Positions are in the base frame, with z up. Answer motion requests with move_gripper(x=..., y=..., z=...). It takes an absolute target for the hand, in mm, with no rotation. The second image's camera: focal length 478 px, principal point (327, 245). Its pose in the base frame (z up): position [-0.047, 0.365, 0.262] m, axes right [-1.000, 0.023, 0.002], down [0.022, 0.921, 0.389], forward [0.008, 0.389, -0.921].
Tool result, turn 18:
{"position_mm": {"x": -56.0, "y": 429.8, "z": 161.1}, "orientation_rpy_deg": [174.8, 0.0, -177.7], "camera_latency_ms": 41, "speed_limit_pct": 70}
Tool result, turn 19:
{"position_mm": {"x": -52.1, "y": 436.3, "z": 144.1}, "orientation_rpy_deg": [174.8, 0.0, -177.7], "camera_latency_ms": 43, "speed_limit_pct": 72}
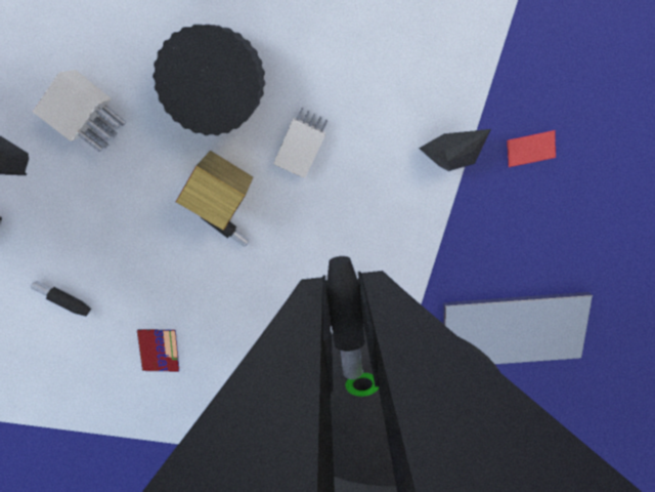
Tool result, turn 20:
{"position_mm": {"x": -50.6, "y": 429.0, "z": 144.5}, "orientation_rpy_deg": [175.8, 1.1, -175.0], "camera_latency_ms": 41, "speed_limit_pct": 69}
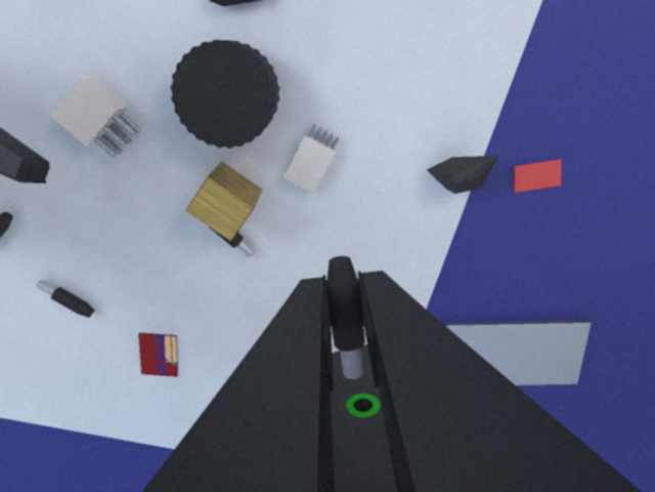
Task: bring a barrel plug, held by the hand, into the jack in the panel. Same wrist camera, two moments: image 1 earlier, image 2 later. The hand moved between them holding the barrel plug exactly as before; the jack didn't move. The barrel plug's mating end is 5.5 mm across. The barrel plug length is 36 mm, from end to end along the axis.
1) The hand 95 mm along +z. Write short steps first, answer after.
Now at {"x": -50.6, "y": 429.0, "z": 144.5}
Move by {"x": 0.0, "y": 0.0, "z": 95.0}
x: -50.6 + 0.0 = -50.6
y: 429.0 + 0.0 = 429.0
z: 144.5 + 95.0 = 239.5
=> move_gripper(x=-50.6, y=429.0, z=239.5)

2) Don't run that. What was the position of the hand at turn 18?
{"x": -56.0, "y": 429.8, "z": 161.1}

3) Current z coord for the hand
144.5
